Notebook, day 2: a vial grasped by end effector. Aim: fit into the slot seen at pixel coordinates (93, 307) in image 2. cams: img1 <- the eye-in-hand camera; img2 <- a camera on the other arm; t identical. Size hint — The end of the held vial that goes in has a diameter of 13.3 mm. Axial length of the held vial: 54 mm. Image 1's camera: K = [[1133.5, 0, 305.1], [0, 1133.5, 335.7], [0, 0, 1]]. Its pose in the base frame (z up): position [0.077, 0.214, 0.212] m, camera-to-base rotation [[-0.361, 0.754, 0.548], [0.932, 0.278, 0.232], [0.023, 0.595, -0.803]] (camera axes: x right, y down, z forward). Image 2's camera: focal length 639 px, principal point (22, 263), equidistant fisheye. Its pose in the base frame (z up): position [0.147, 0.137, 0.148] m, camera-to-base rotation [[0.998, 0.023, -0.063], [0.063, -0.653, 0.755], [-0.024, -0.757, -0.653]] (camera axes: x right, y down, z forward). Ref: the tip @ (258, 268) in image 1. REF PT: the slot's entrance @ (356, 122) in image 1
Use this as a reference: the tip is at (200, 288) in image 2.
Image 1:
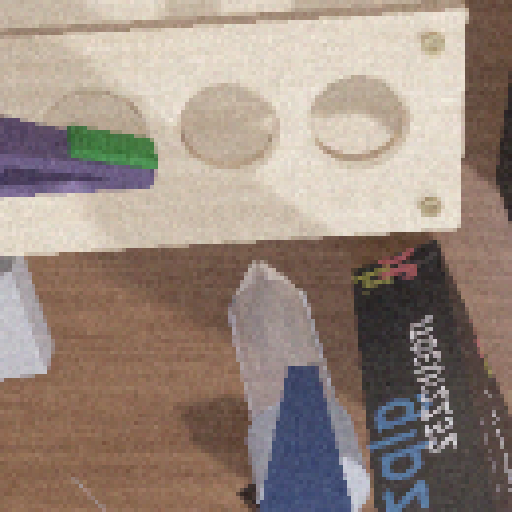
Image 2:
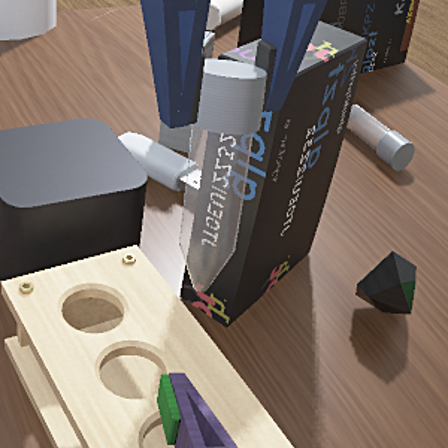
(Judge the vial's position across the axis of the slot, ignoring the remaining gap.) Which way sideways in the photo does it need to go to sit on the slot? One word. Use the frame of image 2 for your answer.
left

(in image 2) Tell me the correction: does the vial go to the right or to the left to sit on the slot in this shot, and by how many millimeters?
To the left, 26.2 millimeters

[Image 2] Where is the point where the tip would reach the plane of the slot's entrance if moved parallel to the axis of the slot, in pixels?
(189, 334)

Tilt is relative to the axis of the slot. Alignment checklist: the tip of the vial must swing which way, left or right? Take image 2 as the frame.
left

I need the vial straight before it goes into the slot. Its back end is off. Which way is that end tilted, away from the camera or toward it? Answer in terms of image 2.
Away from the camera.

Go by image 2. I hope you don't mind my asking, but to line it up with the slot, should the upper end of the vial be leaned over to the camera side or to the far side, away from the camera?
Camera side

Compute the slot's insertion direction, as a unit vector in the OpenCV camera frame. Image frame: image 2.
[0.02, 0.76, 0.65]

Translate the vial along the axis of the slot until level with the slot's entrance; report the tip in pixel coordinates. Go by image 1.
(259, 220)

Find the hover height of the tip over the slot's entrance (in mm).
16.4 mm

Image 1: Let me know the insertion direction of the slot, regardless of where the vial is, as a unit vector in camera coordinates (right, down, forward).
[-0.02, -0.60, 0.80]

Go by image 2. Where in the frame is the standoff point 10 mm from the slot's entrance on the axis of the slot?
(95, 279)

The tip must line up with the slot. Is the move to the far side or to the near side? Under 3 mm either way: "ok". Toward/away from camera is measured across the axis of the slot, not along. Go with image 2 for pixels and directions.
far side

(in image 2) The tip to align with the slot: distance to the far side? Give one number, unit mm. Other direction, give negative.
4.8

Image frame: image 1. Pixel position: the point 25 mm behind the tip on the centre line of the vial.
(281, 361)

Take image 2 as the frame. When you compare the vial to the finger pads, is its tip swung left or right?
left

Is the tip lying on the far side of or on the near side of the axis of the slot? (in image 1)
far side

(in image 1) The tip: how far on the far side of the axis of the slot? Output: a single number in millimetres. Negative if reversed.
19.1

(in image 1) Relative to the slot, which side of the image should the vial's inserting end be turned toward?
Right

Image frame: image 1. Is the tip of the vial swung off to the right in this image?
No.
